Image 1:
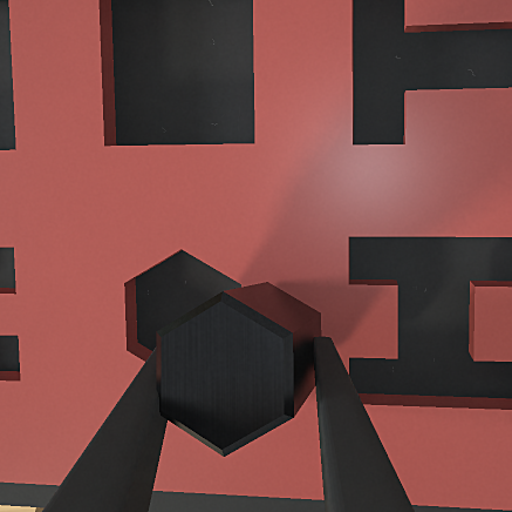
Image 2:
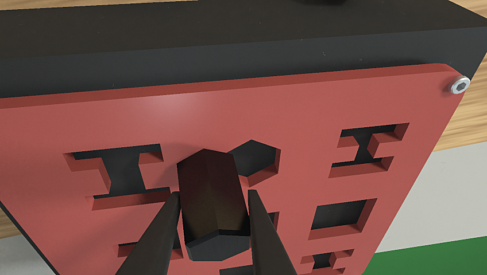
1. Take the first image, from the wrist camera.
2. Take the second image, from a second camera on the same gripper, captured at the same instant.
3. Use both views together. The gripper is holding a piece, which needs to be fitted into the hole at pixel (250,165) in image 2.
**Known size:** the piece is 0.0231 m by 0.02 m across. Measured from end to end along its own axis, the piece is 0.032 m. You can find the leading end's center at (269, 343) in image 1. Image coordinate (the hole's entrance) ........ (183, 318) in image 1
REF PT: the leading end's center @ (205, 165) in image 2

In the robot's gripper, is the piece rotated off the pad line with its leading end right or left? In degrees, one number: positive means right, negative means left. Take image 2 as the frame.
-11

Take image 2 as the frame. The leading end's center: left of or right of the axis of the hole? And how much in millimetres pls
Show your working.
Leading end at (205, 165), hole at (250, 165)
Gap along the axis ≈ 1.5 mm
Pushed straight in, it lands at (205, 162)
Its miss has a component of 43.7 px left
Scale that way ≈ 2.63 px/mm
Offset = 43.7 / 2.63 = 16.6 mm
Final answer: left, 16.6 mm

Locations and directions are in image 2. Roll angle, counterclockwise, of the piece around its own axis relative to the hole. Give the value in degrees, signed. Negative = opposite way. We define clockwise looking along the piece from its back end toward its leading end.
+1

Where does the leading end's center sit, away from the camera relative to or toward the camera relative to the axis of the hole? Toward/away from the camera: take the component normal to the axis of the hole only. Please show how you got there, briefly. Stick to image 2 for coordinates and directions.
Image 2: leading end at (205, 165), hole at (250, 165)
Image 1: leading end at (269, 343), hole at (183, 318)
Let g be the gap along the axis, d the offset away from image 2's camera, and s the offset to the right in image 2
s ≈ -16.6 mm
In image 2 it looks -3.9 mm out along the axis: 0.74 g + 0.67 d + 0.06 s = -3.9
In image 1 it looks 13.9 mm across the axis (down is positive): -0.84 d - 0.54 s = 13.9
Solving: g = 1.4 mm, d = -5.9 mm
Final answer: toward

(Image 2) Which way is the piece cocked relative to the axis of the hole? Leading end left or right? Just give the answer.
left

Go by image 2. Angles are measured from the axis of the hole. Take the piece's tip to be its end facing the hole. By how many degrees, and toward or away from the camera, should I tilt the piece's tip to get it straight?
8 degrees, away from the camera.
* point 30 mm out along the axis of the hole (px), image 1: (123, 366)
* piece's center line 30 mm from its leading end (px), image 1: (224, 372)
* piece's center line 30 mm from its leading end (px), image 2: (219, 243)
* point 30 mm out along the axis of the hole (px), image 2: (268, 233)
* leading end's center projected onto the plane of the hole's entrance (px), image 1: (270, 340)
